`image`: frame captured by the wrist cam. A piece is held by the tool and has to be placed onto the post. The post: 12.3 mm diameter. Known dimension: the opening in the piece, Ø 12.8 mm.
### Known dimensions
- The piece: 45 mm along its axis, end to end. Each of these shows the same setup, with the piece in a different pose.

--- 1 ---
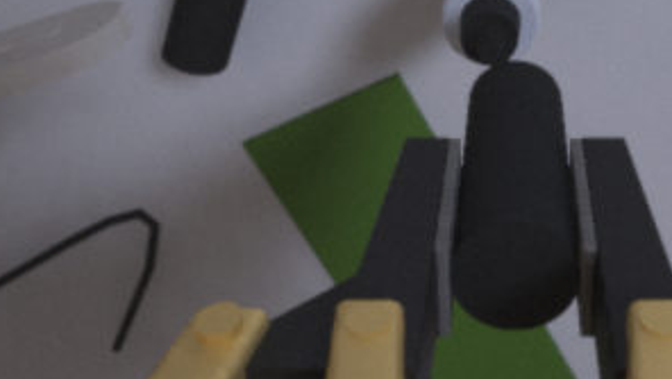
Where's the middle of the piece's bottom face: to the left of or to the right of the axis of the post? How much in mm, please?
5.1 mm right

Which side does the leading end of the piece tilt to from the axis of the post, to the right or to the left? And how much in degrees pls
0°

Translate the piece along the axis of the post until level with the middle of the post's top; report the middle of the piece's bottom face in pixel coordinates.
x=515, y=78

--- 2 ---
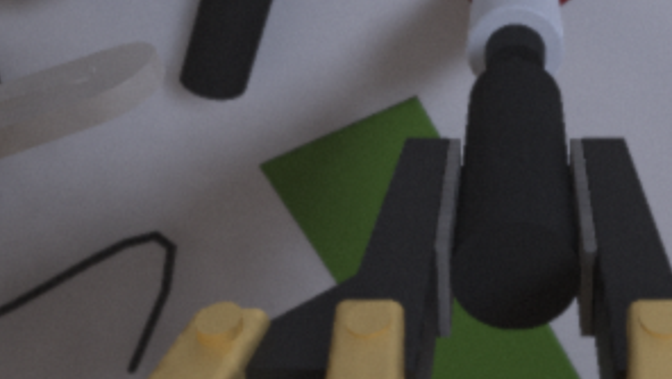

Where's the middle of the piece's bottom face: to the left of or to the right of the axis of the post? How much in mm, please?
0.0 mm

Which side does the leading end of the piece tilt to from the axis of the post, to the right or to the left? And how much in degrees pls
0°

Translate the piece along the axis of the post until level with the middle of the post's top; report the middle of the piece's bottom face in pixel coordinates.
x=515, y=85

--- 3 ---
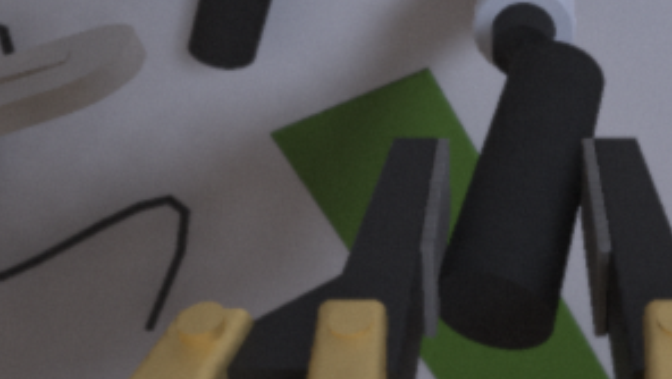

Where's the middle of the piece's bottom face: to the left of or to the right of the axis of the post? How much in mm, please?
6.3 mm right

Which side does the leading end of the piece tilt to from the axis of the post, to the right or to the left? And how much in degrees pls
10° right

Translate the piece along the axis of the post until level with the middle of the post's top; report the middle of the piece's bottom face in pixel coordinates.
x=557, y=68

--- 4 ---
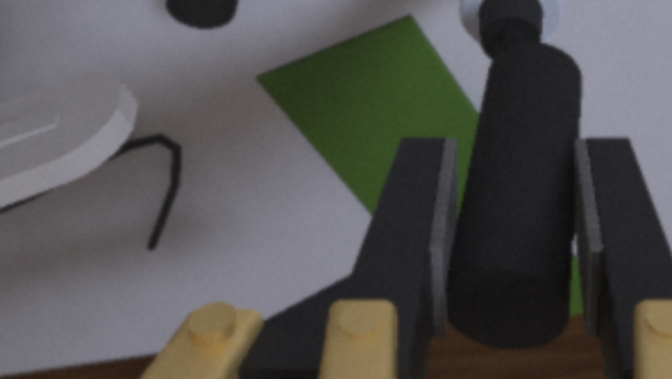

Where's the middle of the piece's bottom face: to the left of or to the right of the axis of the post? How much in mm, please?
4.2 mm right

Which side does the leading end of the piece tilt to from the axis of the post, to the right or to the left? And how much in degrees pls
6° right

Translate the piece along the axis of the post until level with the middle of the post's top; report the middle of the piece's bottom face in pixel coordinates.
x=534, y=65

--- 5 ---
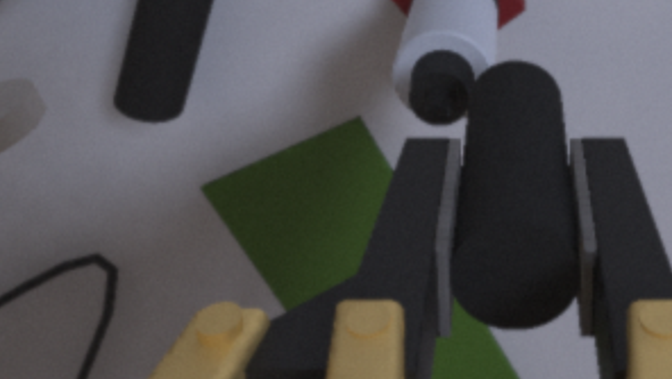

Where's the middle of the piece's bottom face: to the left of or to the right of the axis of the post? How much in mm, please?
13.5 mm right

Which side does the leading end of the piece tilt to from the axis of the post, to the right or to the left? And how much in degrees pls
0°

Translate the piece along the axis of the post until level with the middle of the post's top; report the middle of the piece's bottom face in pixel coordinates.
x=515, y=101

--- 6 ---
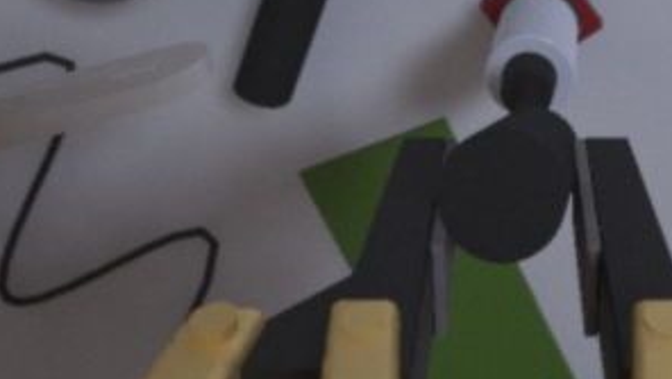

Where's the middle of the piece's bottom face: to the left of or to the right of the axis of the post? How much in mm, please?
3.2 mm right

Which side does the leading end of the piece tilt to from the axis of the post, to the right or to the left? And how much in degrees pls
5° right

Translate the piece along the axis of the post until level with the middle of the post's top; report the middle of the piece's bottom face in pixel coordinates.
x=541, y=102

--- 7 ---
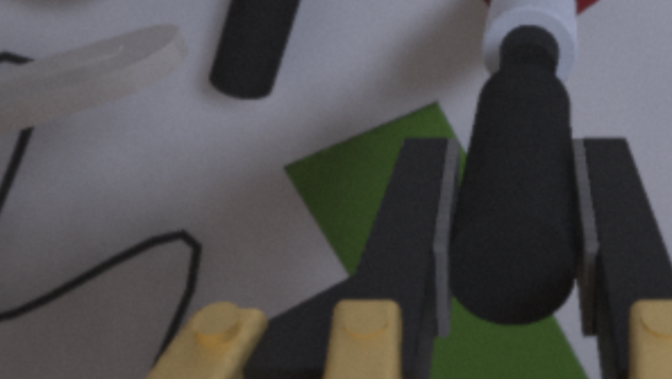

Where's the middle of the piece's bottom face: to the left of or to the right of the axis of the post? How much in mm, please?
0.1 mm left

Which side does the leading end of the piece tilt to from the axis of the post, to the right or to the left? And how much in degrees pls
0°

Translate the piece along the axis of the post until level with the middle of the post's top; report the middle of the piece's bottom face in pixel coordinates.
x=526, y=82

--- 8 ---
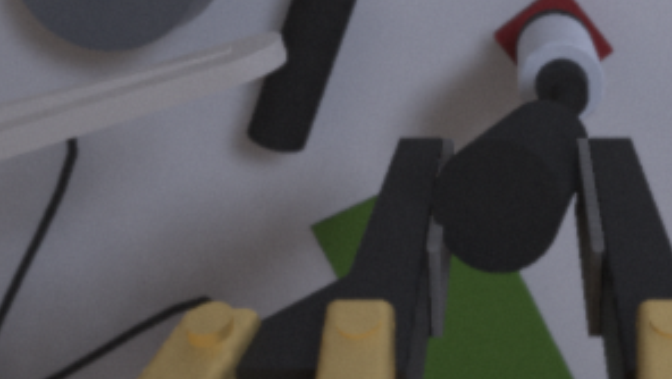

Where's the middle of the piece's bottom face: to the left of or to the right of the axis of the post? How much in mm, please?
5.3 mm left

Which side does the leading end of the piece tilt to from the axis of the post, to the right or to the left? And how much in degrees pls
8° right

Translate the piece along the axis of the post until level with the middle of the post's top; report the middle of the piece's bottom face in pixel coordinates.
x=539, y=101
